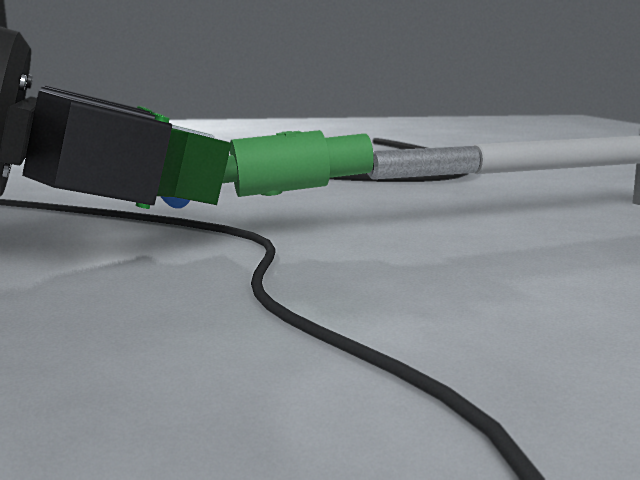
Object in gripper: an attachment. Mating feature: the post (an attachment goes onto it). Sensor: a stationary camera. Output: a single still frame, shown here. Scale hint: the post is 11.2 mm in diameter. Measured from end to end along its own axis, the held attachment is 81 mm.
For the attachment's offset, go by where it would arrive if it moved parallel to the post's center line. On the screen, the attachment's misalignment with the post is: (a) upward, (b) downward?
(a) upward
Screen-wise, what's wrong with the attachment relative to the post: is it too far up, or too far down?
It's too far up on the screen.
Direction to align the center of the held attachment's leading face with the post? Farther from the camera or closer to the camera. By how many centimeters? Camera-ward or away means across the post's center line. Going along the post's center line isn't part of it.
0.08 cm farther
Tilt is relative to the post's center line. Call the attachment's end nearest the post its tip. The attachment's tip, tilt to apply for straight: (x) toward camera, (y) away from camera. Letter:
y
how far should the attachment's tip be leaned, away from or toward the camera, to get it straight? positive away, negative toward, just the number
+6°
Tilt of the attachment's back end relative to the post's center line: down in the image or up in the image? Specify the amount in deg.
3° down
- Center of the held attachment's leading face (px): (367, 153)
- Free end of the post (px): (369, 165)
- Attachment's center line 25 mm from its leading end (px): (305, 160)
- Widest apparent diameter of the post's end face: 22 px
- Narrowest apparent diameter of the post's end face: 8 px
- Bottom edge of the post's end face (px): (370, 176)
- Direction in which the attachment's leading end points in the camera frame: [0.97, -0.14, 0.22]
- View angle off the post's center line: 67°
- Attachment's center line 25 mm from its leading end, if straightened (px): (306, 156)
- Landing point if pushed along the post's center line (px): (369, 152)
